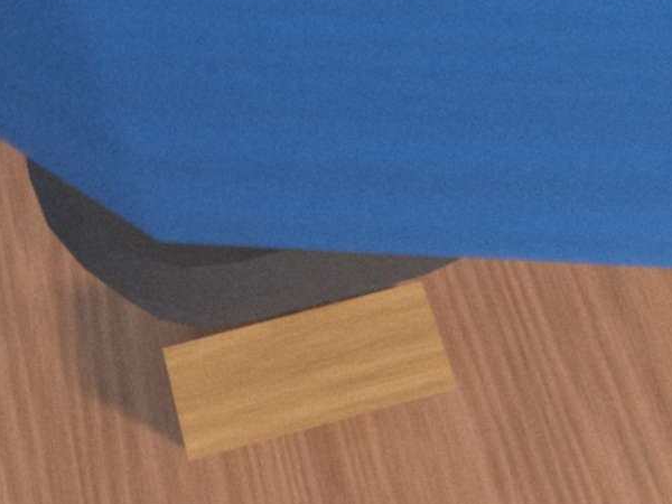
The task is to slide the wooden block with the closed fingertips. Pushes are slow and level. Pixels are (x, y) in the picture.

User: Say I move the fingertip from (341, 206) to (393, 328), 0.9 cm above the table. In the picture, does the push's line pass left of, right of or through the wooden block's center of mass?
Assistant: Right of it

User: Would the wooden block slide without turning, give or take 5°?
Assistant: No.
